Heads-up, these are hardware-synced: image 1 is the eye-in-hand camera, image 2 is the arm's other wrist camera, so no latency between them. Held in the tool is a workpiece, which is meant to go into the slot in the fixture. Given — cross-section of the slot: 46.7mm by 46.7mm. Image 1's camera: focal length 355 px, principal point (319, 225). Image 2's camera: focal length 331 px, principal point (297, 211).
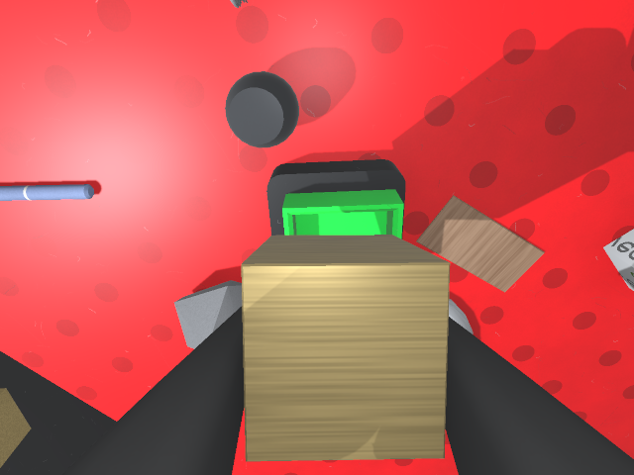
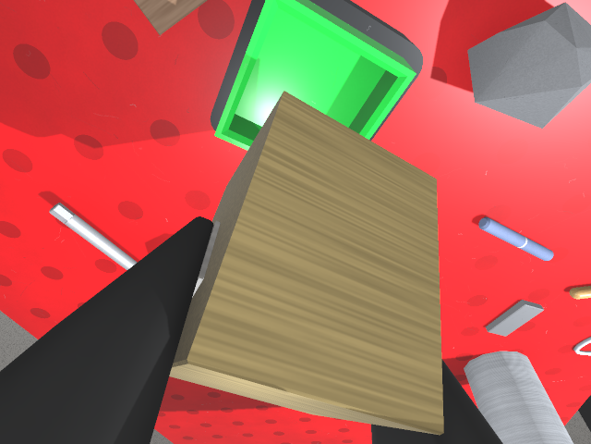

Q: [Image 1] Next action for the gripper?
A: Tilt the workpiece's tail end 3° to the left and 20° further from the camera, pivoting on its leading end. Turn it 2° anticlockwise, as seen from its tail end. Shift the workpiece 6.3 mm to the right and 6.4 mm further from the camera. Then push it straight in.
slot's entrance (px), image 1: (343, 258)
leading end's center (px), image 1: (332, 293)
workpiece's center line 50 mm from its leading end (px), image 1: (343, 350)
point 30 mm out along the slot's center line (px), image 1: (348, 295)
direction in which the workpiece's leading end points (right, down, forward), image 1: [-0.02, -0.08, 1.00]
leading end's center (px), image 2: (319, 181)
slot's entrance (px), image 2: (308, 106)
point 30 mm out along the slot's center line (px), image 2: (309, 145)
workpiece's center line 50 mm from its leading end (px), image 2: (281, 358)
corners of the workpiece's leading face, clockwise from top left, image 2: (284, 89), (436, 177), (340, 237), (226, 185)
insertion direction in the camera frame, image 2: [0.02, -0.63, 0.77]
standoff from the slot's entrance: 36.6 mm
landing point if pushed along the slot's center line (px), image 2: (316, 128)
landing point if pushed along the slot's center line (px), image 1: (329, 248)

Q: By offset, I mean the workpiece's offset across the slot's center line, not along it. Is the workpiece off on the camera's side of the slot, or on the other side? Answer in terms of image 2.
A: the other side

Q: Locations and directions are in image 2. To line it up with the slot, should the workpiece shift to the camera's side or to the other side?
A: the camera's side

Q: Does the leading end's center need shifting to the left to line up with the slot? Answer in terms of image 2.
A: yes

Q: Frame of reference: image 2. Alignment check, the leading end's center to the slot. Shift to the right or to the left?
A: left
